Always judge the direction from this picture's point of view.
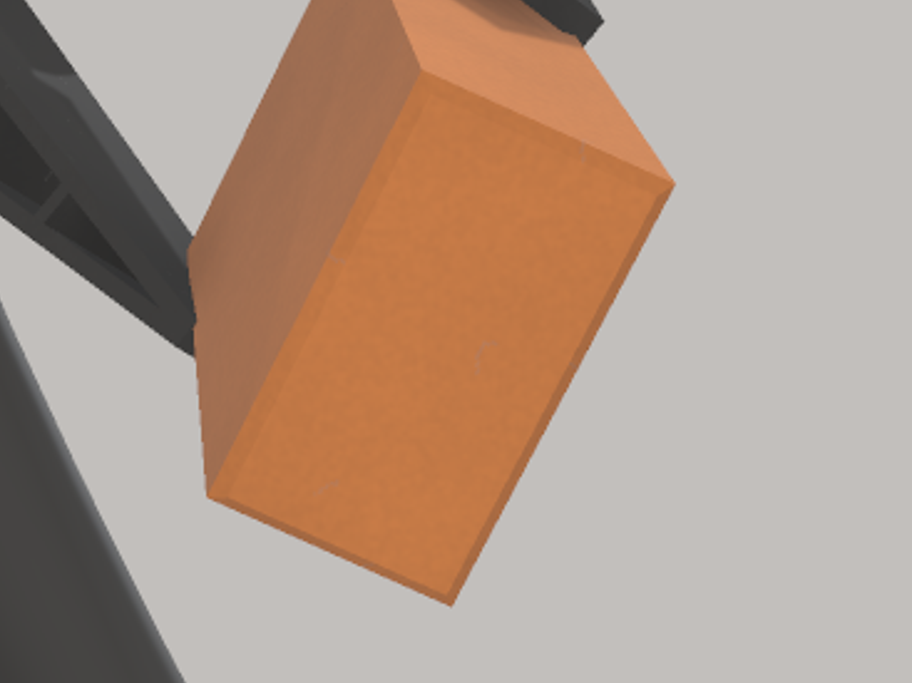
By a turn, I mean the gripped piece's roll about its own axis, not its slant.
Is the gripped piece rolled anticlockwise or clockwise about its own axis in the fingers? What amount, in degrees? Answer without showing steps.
14.3 degrees anticlockwise
